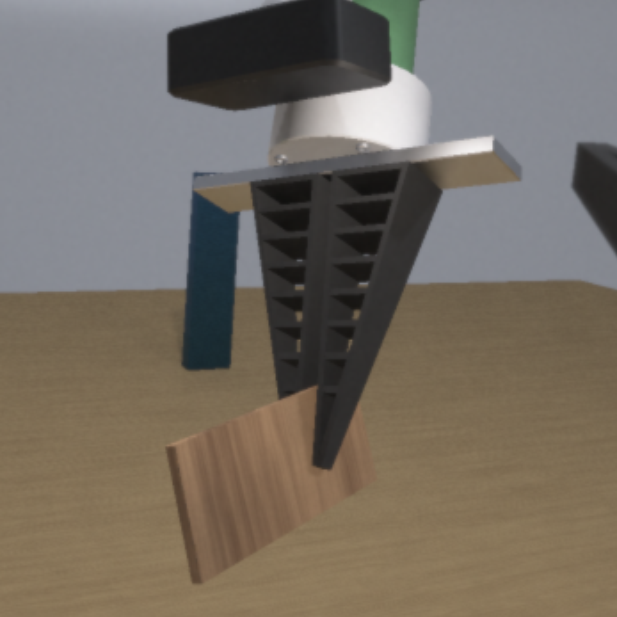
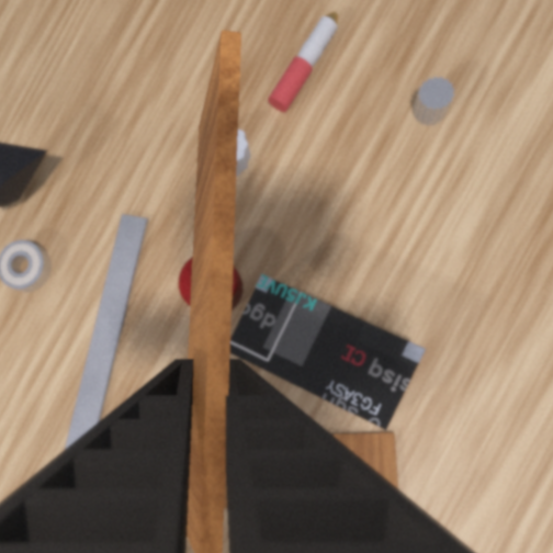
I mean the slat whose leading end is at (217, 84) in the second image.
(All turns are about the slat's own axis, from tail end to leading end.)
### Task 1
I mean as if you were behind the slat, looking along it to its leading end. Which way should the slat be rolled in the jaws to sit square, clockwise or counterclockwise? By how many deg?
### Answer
counterclockwise, 7°
